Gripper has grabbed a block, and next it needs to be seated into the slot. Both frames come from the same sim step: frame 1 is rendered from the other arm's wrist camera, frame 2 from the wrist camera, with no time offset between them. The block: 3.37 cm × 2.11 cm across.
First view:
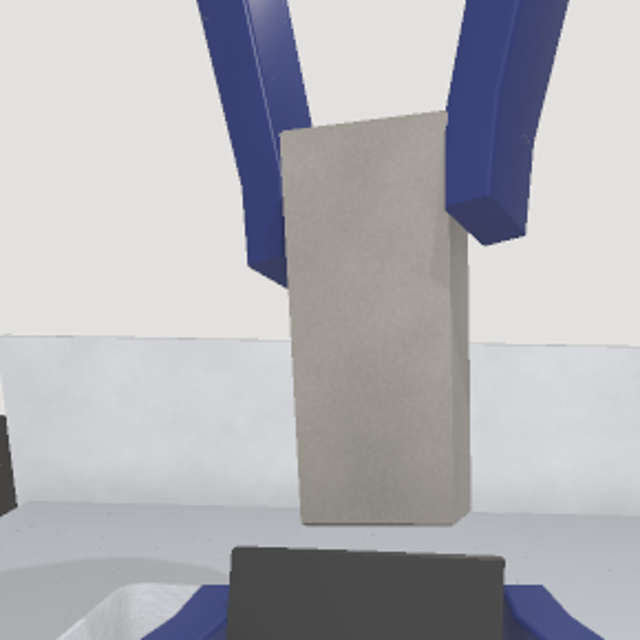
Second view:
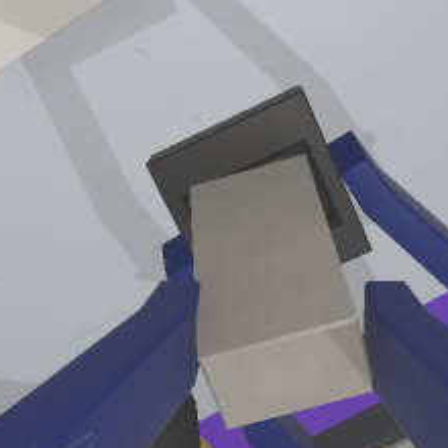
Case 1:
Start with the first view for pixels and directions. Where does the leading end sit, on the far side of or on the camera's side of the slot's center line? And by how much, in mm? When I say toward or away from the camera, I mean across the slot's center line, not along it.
far side, 5.3 mm

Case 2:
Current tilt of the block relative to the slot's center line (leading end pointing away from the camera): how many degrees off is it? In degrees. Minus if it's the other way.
16

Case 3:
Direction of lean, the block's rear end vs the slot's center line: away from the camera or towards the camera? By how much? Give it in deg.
towards, 16°

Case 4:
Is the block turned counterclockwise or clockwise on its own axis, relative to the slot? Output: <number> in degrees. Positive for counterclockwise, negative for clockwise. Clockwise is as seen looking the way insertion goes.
-9

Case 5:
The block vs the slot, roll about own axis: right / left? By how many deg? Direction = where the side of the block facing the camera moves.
left, 9°

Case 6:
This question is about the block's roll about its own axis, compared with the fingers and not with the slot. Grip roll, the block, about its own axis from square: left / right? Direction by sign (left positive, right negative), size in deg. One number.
-14

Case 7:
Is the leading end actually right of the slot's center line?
yes

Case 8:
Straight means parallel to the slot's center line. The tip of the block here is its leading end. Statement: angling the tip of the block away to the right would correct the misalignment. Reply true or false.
false
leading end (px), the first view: (388,519)
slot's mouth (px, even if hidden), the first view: (381,563)
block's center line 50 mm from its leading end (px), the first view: (380,283)
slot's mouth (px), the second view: (262,210)
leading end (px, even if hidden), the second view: (256,201)
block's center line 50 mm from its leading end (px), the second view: (275,299)
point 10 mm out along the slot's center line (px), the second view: (263,217)
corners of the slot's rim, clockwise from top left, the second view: (189,200), (302,147), (335,221), (225,271)
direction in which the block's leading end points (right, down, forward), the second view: [-0.09, -0.57, 0.81]
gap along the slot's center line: 10.4 mm
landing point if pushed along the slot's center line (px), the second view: (256,194)
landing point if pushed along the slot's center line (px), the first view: (386,566)
